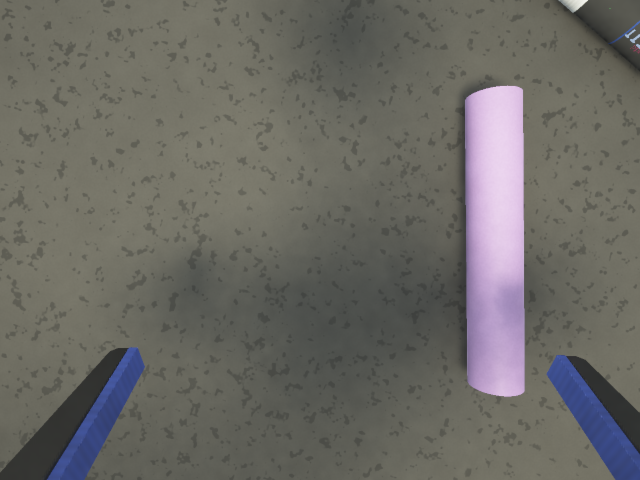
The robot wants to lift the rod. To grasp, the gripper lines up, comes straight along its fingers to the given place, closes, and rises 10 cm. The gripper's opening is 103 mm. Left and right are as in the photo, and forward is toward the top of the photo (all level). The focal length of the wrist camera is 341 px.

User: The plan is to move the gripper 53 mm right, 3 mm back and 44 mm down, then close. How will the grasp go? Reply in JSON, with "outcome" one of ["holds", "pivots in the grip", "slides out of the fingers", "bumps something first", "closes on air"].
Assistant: {"outcome": "holds"}

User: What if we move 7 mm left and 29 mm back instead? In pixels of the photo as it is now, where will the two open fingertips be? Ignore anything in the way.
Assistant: [117, 468] and [522, 475]

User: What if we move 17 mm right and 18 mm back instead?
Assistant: [211, 427] and [618, 434]

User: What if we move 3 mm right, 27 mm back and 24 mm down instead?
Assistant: [192, 413] and [509, 419]

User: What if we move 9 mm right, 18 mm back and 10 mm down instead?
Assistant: [193, 404] and [557, 411]
